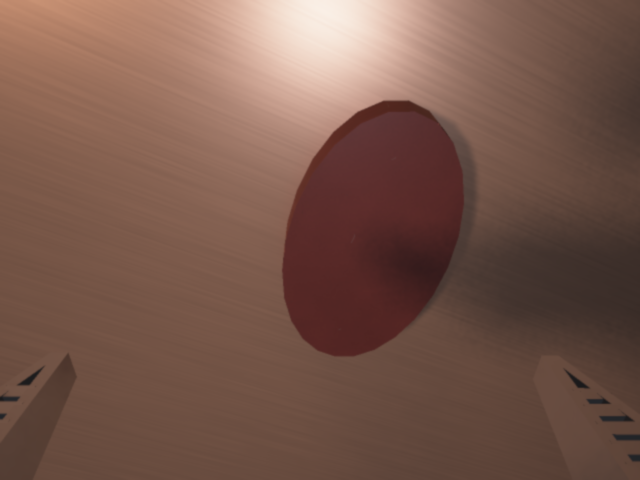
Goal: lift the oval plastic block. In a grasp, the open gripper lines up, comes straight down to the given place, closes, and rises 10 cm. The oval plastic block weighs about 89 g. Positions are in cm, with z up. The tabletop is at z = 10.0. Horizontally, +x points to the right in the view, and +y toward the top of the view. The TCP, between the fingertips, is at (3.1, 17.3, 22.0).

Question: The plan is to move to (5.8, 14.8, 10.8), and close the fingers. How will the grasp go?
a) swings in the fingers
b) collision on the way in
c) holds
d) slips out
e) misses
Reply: c

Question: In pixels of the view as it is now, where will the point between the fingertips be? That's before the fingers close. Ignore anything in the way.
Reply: (375, 204)

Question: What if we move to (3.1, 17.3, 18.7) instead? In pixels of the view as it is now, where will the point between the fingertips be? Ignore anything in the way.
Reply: (308, 265)

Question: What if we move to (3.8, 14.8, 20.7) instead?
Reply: (337, 398)

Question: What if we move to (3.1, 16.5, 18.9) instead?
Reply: (309, 296)
